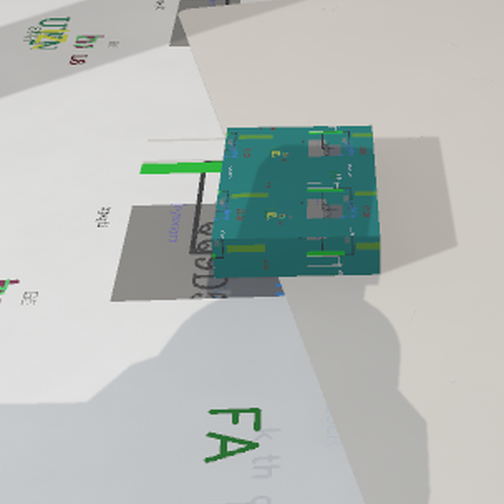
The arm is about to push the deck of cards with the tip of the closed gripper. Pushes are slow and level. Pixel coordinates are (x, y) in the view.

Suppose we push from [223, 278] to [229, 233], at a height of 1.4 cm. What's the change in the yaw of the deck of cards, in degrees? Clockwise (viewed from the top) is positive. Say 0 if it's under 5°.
12
